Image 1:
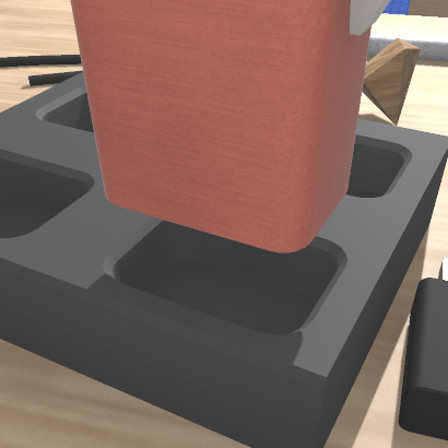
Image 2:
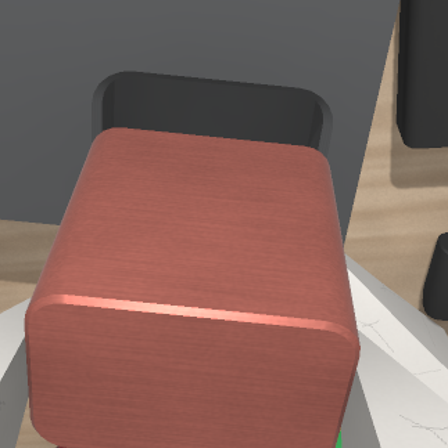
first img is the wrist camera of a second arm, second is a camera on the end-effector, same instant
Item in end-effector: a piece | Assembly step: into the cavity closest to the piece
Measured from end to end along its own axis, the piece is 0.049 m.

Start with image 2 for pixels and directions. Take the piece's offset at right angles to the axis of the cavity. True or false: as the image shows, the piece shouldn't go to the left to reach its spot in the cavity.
False
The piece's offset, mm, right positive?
0.6 mm
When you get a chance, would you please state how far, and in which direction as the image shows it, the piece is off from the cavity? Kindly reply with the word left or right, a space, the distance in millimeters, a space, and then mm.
right 0.6 mm
